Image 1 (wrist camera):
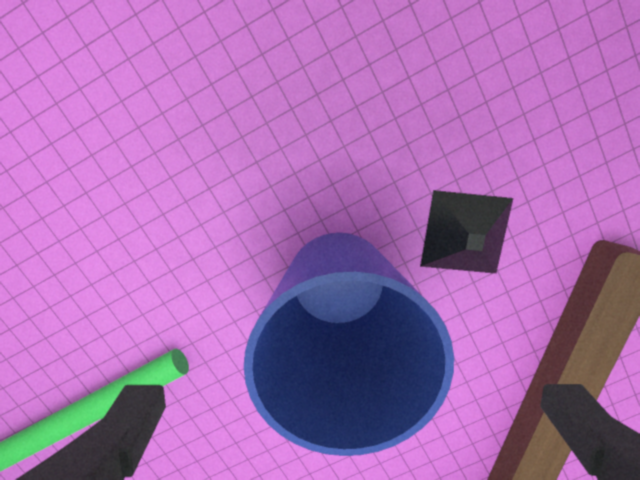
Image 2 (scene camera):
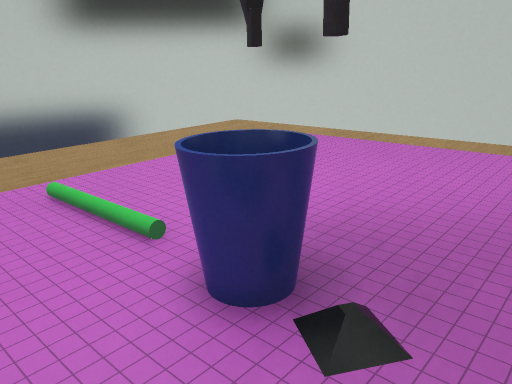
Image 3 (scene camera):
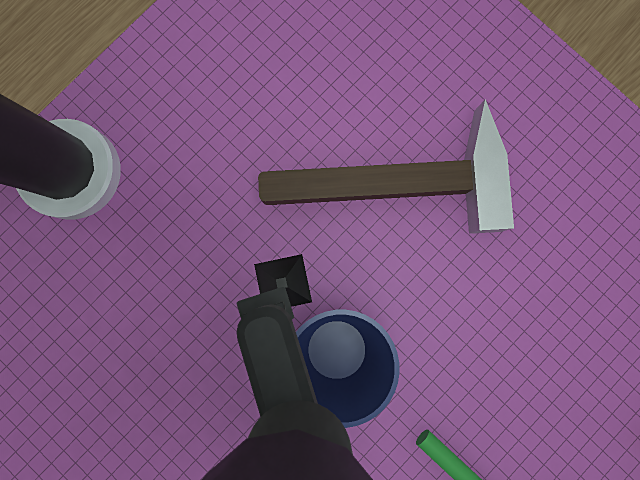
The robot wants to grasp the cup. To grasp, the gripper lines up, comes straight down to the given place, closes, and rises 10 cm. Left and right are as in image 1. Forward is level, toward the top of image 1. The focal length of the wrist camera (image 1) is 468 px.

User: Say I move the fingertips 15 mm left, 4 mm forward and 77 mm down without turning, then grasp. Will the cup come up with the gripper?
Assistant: No.
